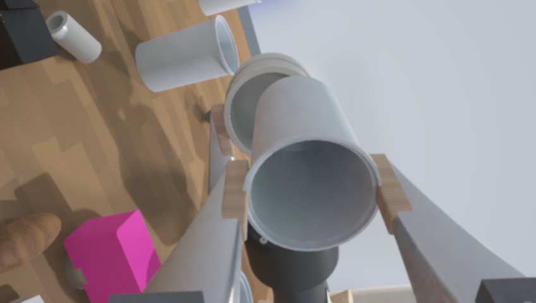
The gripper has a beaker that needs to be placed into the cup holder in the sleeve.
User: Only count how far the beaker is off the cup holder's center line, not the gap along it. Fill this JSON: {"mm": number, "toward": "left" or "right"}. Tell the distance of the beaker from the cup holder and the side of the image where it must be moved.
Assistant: {"mm": 10.0, "toward": "left"}
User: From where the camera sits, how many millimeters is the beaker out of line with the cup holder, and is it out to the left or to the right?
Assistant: 10.0 mm, to the right
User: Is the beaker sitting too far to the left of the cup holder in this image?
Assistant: No
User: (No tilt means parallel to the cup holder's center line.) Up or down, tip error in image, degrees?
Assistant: Up 9°
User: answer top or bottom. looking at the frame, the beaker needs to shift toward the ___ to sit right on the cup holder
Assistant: bottom
